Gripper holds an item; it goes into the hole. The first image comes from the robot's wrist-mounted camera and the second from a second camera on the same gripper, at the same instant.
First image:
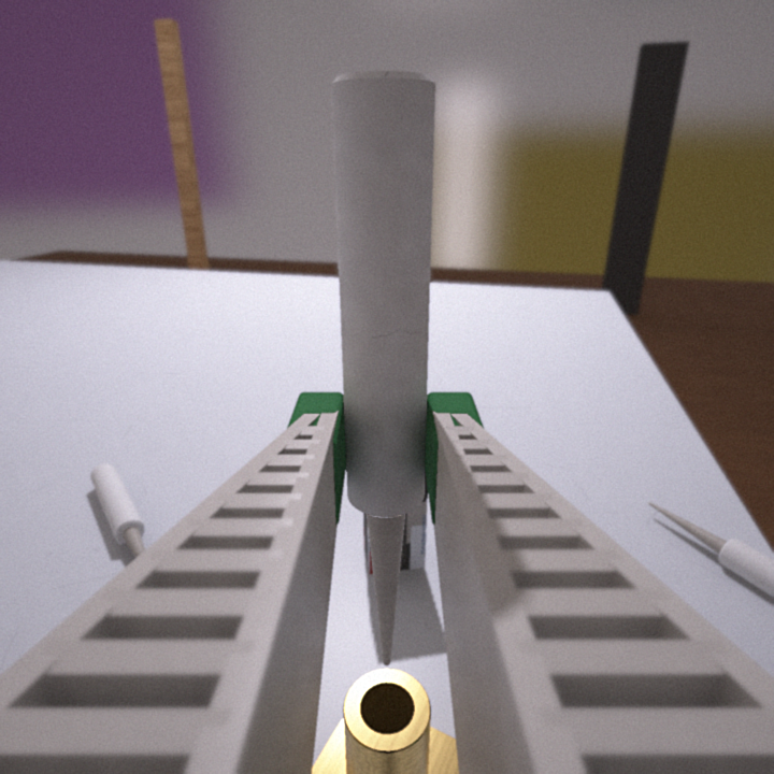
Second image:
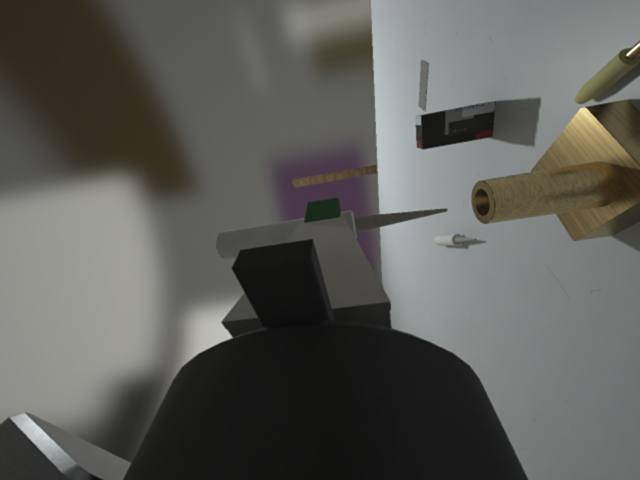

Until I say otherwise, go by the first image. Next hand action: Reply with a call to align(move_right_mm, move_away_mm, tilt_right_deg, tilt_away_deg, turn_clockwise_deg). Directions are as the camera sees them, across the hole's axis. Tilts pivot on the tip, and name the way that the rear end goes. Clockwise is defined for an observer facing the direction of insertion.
align(0.1, 1.8, 0, 0, 0)
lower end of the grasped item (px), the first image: (386, 662)
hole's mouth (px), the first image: (387, 707)
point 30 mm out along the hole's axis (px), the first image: (387, 623)
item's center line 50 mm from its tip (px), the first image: (385, 495)
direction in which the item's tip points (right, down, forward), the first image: [0.01, 0.92, 0.39]
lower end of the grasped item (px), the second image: (446, 209)
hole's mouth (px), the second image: (481, 202)
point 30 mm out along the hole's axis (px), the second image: (424, 211)
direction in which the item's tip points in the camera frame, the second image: [0.98, -0.16, -0.10]
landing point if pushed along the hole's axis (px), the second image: (483, 204)
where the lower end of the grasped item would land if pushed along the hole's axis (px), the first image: (386, 713)
